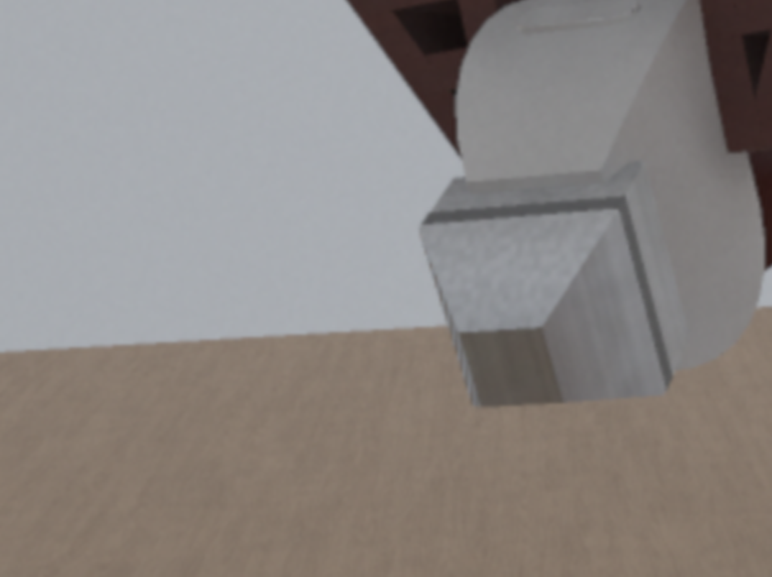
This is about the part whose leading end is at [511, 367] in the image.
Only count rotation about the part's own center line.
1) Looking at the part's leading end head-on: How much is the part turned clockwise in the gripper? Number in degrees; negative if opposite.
+5

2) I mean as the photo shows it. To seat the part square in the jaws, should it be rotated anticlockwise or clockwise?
anticlockwise
